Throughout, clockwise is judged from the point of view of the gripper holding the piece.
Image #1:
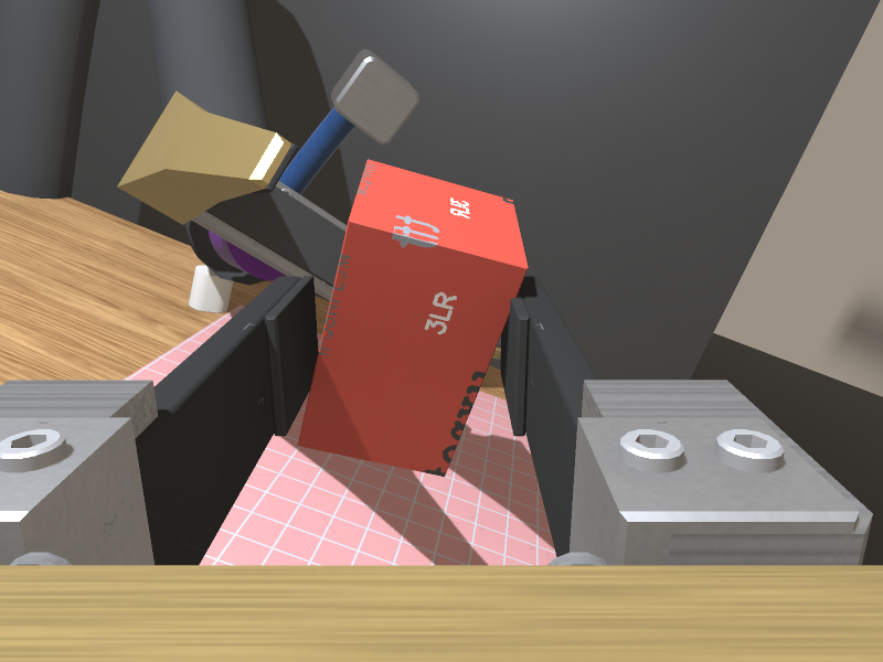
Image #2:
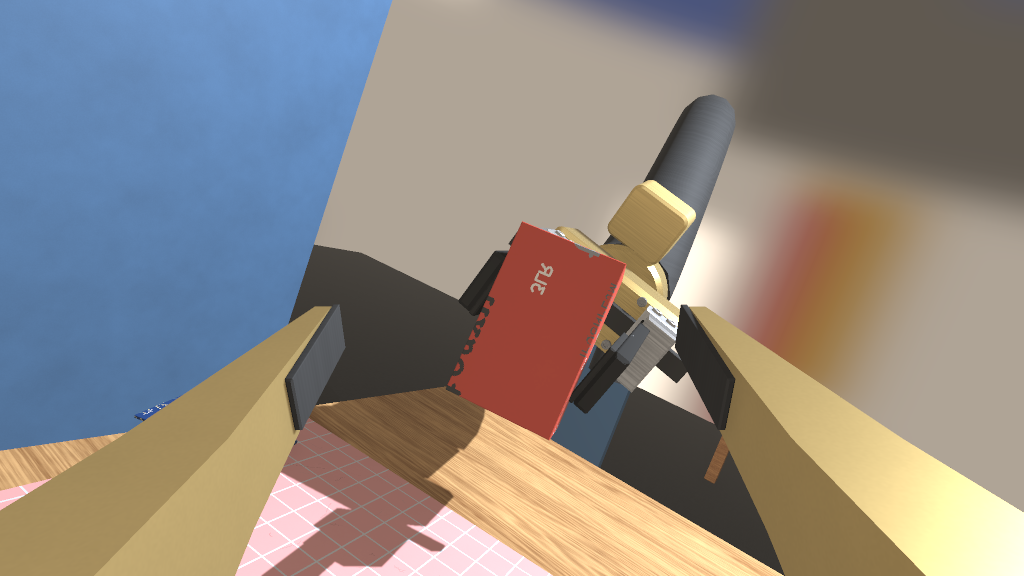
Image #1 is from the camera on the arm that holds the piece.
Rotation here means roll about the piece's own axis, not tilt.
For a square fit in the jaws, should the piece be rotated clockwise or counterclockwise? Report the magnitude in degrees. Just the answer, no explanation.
Counterclockwise, 16°
